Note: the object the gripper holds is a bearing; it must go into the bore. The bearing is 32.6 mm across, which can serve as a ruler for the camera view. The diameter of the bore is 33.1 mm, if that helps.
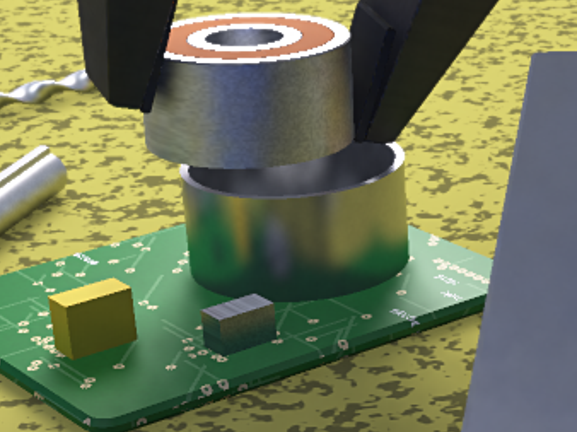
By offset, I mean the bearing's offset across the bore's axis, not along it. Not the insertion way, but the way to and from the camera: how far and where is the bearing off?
3.0 mm too close to the camera

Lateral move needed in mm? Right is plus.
6.2 mm

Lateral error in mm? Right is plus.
-6.2 mm

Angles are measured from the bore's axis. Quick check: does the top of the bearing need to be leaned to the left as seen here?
Yes.
